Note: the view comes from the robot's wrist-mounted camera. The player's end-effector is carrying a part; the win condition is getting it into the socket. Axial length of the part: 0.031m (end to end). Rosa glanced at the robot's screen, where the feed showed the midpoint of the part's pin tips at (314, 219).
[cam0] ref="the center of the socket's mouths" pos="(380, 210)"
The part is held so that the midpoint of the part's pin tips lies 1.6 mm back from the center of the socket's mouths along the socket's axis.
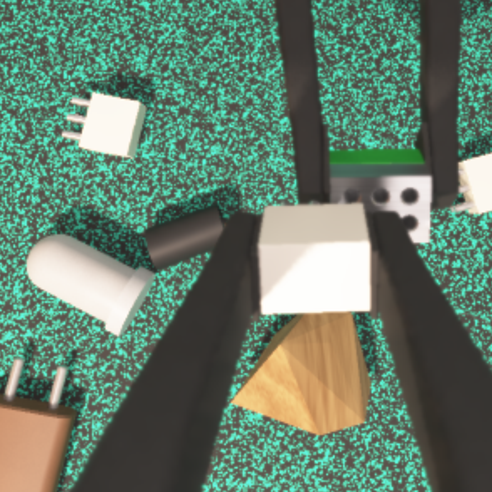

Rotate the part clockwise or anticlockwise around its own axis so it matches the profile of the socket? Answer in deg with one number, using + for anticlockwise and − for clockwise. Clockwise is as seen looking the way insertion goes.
-1
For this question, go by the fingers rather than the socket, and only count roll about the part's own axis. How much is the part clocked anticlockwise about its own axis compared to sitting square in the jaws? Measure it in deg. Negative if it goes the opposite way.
1
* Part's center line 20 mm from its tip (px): (314, 254)
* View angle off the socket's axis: 25°
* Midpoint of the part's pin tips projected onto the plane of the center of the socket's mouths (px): (314, 217)
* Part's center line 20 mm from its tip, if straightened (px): (314, 254)
